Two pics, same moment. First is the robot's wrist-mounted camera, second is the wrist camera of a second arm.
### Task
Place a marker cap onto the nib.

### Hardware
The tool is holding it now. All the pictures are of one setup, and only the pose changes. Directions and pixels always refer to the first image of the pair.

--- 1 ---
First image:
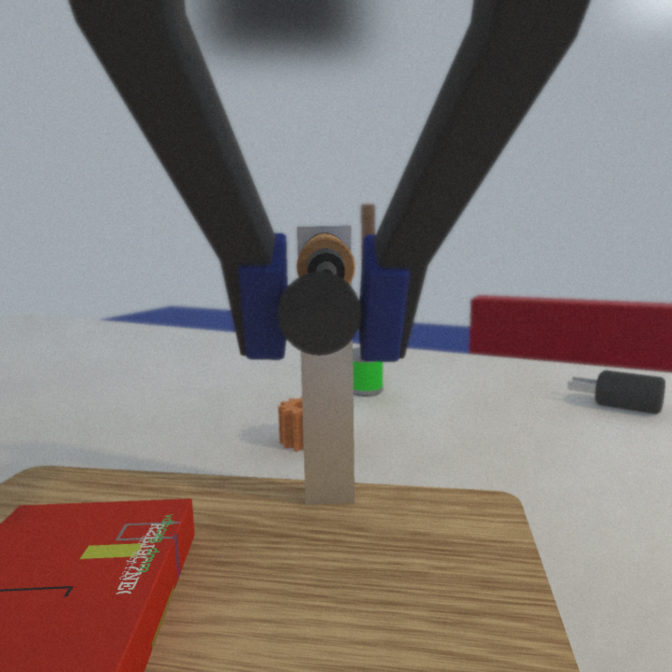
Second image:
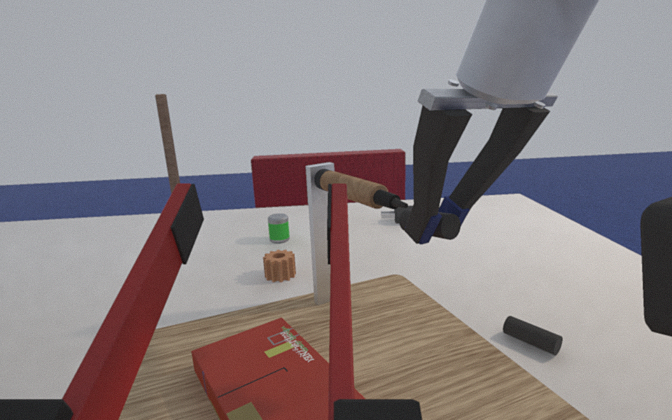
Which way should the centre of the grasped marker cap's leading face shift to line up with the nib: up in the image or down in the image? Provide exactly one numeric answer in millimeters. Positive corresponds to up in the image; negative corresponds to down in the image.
9.0

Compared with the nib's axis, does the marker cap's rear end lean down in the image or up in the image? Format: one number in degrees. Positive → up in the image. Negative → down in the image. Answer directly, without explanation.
9
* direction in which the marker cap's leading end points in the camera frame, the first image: [0.03, -0.04, 1.00]

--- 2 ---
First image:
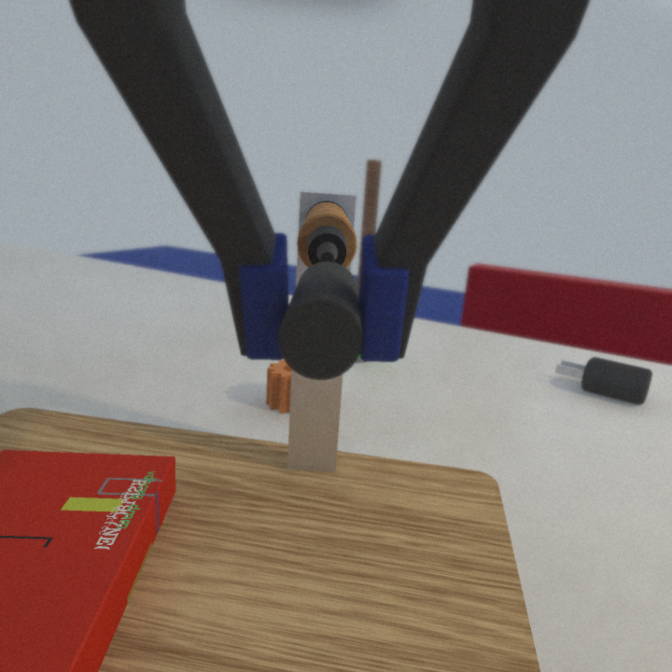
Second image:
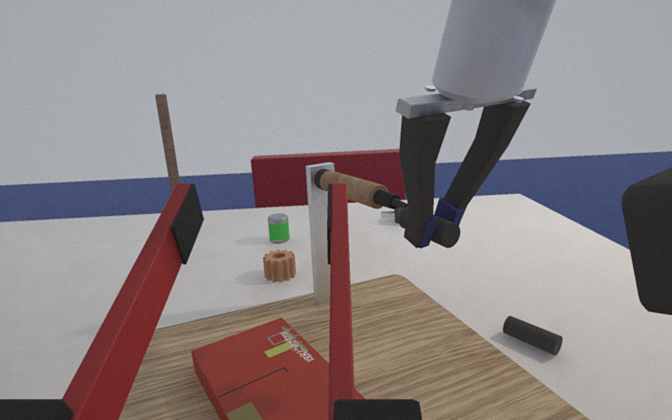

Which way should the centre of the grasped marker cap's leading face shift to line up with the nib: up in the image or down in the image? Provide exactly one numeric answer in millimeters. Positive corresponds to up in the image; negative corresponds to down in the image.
7.5

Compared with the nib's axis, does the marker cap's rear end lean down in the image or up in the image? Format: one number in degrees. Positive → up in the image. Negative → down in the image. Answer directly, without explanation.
-1
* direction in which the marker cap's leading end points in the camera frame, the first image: [0.02, -0.30, 0.95]
